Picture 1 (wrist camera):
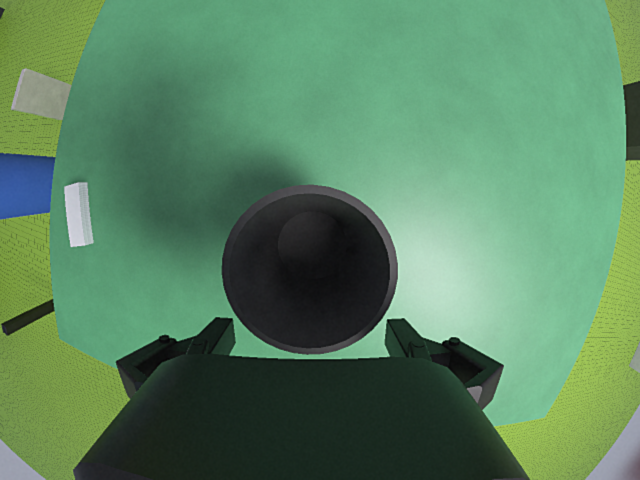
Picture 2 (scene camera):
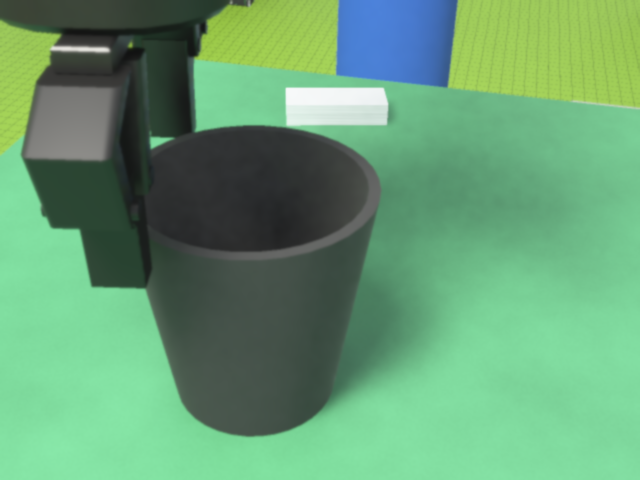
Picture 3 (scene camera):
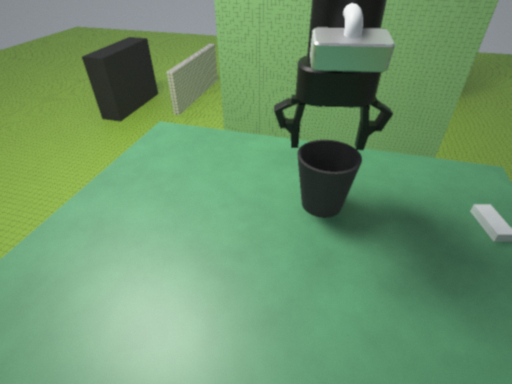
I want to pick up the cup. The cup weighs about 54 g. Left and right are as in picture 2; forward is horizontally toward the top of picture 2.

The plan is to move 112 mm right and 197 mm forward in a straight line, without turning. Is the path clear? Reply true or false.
false
